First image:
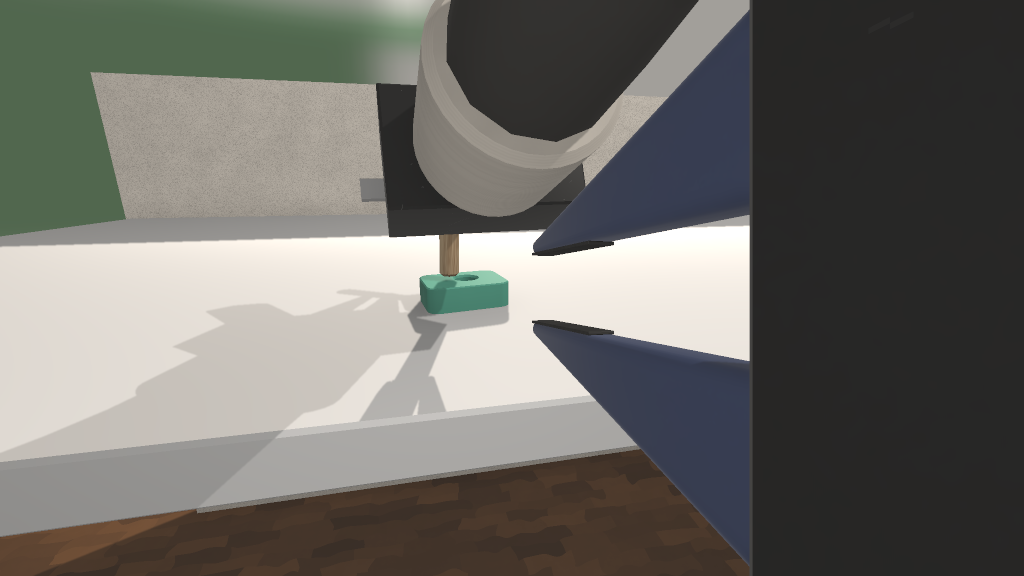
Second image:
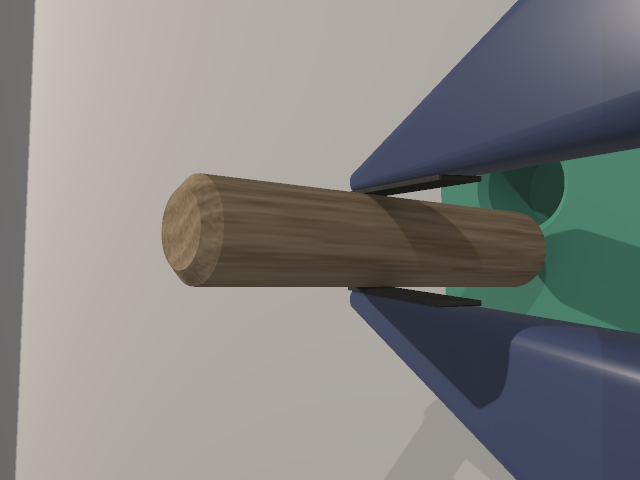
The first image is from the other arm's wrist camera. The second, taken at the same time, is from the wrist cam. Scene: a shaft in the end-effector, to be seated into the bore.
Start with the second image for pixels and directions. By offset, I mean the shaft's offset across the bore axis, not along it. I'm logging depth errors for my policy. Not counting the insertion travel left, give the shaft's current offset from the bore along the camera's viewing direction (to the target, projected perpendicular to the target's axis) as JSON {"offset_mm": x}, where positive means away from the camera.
{"offset_mm": -3.0}
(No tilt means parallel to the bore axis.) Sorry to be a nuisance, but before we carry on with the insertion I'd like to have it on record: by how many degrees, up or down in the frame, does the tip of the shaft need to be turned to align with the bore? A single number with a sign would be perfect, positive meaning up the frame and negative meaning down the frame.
+2°
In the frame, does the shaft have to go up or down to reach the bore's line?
It has to go up in the frame.
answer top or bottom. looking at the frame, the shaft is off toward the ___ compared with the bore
bottom
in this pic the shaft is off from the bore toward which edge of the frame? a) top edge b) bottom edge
b
